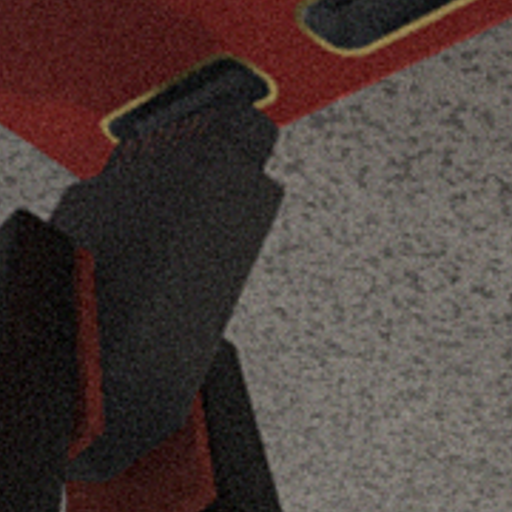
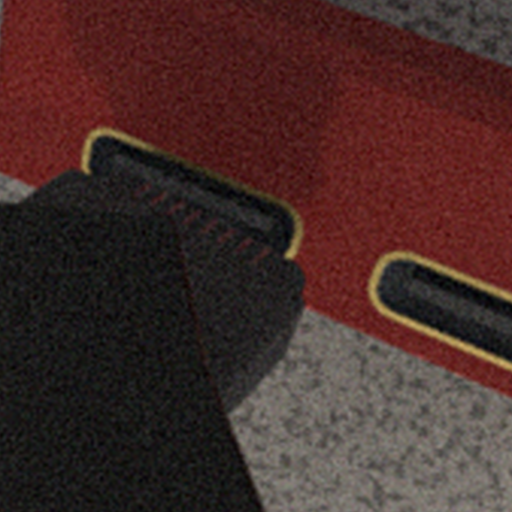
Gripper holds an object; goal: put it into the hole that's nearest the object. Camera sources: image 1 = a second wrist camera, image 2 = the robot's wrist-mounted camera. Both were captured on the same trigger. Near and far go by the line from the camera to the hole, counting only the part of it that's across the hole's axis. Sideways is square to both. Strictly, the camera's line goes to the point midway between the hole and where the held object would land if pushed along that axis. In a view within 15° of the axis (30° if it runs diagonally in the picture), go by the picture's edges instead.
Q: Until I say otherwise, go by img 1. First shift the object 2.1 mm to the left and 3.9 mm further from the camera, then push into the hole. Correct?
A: Not yet. Tilt the object's rear end 4.7 deg to the right and 2.8 deg nearer to the camera, pivoting on its tip. Roll it 3.3 deg anticlockwise, as seen from its rear end. Then make that move, and guide it straight in.
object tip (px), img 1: (193, 139)
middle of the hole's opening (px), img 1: (183, 110)
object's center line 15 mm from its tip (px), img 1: (132, 258)
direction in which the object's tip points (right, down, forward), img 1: [0.44, -0.75, 0.48]
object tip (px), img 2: (202, 237)
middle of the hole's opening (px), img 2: (188, 195)
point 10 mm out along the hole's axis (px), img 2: (147, 239)
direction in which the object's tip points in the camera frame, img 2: [0.58, -0.43, 0.69]
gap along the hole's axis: 5.6 mm
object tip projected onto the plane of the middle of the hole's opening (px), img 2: (224, 213)
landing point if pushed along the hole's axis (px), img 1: (209, 98)
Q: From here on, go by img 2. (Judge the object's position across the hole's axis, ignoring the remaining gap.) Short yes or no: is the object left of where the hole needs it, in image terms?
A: No
